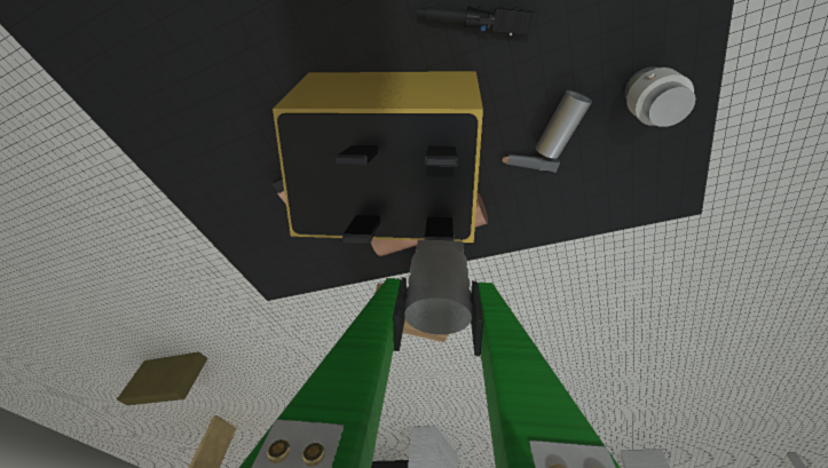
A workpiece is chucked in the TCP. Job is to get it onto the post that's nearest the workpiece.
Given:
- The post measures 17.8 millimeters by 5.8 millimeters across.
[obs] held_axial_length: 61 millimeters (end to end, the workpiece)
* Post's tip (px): (438, 242)
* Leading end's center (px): (439, 250)
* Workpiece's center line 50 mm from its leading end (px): (438, 301)
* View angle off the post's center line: 25°
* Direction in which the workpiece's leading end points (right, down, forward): [0.09, -0.37, 0.92]
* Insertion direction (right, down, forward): [0.09, -0.37, 0.92]
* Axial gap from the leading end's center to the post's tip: 11.5 mm
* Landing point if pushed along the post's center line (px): (440, 242)
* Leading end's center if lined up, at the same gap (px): (438, 251)
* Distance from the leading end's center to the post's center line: 0.7 mm
